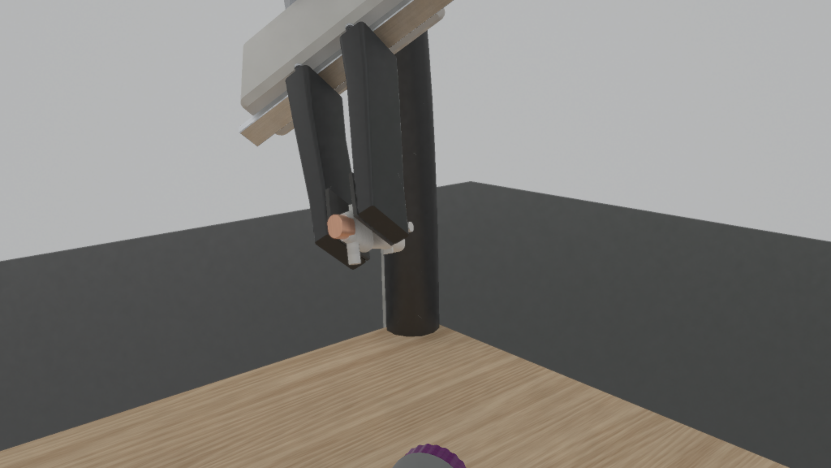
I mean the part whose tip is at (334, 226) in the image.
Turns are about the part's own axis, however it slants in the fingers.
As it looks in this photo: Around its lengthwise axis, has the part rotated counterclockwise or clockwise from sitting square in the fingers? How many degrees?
clockwise, 20 degrees
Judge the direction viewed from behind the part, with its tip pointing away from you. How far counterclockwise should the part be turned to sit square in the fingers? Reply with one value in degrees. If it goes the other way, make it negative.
-20
